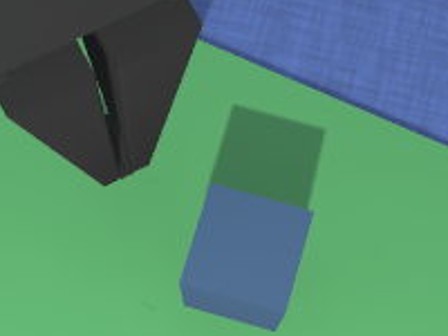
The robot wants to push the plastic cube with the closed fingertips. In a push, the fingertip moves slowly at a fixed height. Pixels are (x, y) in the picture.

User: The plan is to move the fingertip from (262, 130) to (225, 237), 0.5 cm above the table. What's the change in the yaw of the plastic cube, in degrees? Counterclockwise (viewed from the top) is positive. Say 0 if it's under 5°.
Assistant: 39
